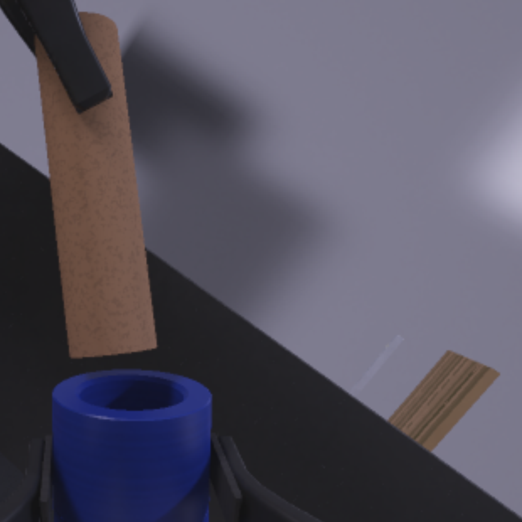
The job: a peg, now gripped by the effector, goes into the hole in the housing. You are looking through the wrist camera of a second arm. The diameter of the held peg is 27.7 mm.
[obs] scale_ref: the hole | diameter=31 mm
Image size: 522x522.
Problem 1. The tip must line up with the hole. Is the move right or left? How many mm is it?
right, 5 mm
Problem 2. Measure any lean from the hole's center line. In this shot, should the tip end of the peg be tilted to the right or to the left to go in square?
It should be tilted to the left.
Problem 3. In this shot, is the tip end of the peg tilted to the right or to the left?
It's tilted to the right.
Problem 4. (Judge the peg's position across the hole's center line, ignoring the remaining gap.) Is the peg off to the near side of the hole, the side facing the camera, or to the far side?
far
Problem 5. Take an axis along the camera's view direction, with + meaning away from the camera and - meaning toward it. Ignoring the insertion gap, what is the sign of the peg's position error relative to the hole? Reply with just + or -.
+
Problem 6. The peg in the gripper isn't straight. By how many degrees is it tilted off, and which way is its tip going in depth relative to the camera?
10.5°, tip toward the camera
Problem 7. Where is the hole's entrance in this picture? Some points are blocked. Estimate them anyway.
[131, 390]
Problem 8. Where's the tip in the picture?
[113, 351]
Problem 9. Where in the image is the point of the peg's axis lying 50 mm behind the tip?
[95, 196]
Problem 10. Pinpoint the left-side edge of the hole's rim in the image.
[79, 390]
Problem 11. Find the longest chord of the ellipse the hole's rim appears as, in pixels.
104 px
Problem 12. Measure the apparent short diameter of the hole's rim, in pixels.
33 px
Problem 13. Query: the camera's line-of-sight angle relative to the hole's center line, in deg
72.1°
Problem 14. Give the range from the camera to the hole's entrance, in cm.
16.6 cm
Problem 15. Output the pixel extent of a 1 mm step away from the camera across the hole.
1.1
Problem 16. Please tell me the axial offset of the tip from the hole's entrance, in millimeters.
9 mm
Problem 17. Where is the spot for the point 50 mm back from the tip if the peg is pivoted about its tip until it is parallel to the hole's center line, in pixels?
[113, 191]
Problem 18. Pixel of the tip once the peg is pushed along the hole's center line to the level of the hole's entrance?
[113, 379]
